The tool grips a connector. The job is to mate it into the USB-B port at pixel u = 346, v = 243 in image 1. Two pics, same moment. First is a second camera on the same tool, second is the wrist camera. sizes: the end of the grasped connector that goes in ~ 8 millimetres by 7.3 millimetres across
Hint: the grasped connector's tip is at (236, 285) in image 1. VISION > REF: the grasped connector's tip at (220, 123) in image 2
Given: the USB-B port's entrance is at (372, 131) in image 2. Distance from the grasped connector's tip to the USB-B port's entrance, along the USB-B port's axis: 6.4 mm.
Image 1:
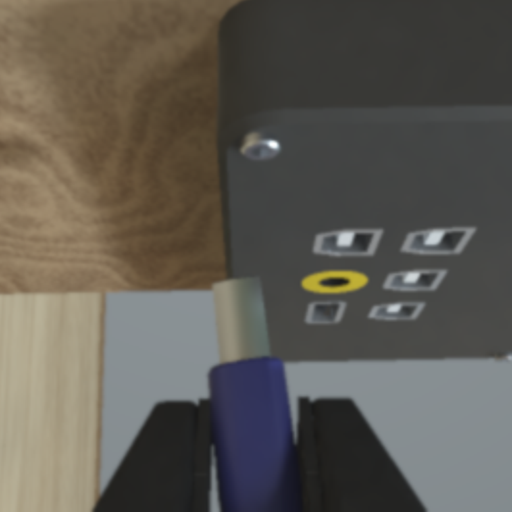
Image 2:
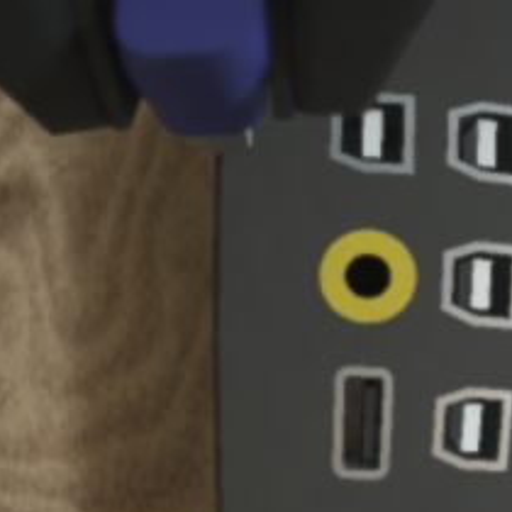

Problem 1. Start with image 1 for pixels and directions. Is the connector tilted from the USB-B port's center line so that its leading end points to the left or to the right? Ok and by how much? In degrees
6° left

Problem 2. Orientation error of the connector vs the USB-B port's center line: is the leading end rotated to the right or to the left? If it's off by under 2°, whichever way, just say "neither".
left
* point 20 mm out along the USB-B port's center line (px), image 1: (360, 376)
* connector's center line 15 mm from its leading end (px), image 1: (247, 389)
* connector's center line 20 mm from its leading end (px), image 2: (204, 66)
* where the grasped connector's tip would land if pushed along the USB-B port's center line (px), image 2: (229, 136)
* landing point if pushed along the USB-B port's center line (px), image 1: (235, 246)
